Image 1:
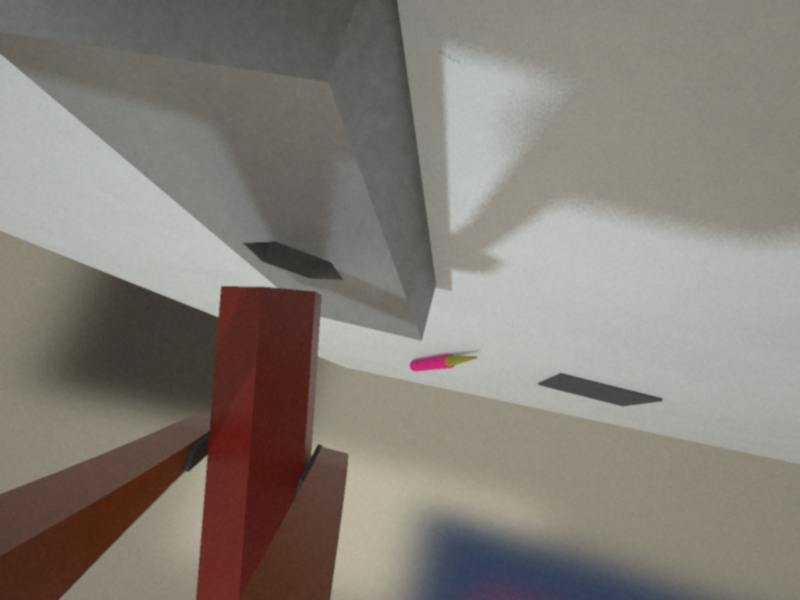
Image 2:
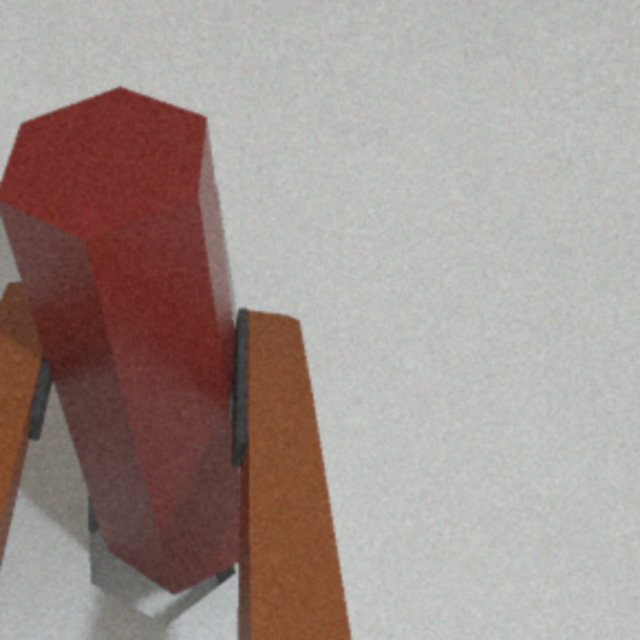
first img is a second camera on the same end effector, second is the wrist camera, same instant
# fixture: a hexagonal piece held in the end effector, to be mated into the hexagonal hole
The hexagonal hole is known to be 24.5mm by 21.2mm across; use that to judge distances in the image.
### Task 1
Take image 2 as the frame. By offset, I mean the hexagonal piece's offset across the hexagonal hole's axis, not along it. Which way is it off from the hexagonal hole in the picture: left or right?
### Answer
Right

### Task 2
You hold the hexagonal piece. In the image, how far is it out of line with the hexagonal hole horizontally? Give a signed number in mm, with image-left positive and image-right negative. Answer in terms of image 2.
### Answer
-2.4 mm

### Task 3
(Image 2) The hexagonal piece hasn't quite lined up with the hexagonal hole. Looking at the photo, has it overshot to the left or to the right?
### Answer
It has overshot to the right.

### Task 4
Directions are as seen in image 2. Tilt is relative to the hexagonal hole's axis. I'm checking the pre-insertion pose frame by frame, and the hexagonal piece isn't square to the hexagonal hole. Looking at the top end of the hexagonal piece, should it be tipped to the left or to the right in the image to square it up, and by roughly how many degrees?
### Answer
To the right, about 13°

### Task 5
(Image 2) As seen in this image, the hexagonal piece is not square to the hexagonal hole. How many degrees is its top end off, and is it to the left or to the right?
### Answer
13 degrees, to the left

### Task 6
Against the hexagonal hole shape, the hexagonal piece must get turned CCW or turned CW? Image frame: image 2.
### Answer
CCW

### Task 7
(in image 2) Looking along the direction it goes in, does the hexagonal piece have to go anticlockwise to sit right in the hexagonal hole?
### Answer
Yes

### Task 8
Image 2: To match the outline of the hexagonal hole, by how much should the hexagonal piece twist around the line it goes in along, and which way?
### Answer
Anticlockwise, 11°.

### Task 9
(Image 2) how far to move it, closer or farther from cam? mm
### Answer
closer, 1.2 mm

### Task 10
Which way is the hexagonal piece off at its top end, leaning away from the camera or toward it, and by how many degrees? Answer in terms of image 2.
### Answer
Away from the camera, 9°

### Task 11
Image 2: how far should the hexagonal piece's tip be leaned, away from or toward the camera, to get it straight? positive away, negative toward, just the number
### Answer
+9°
